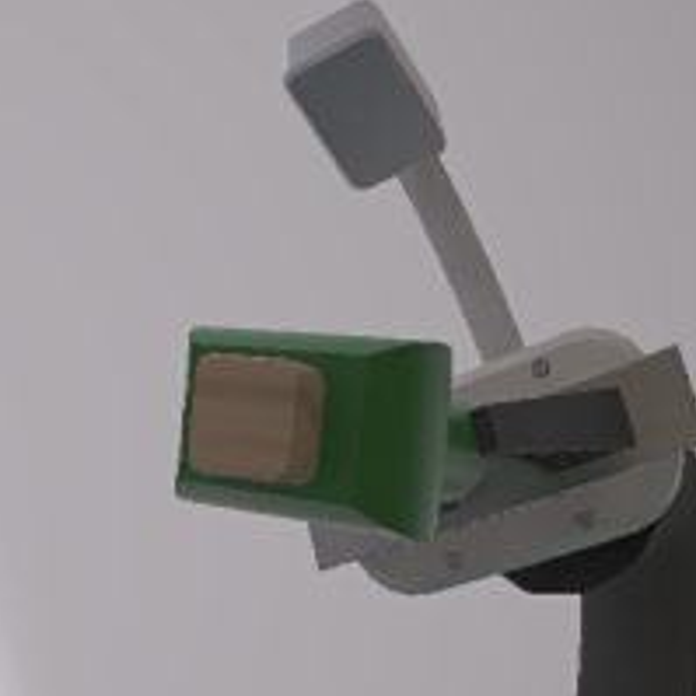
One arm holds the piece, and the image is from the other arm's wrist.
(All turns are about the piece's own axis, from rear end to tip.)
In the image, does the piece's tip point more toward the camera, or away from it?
Toward
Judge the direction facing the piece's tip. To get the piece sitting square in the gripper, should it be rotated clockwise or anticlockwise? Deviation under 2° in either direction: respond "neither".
Anticlockwise
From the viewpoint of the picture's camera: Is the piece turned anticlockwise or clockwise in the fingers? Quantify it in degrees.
Clockwise, 24.7°
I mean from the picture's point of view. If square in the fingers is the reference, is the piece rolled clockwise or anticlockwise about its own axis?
Clockwise
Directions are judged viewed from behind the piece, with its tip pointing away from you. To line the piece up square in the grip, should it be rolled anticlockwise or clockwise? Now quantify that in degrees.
Clockwise, 24.7°
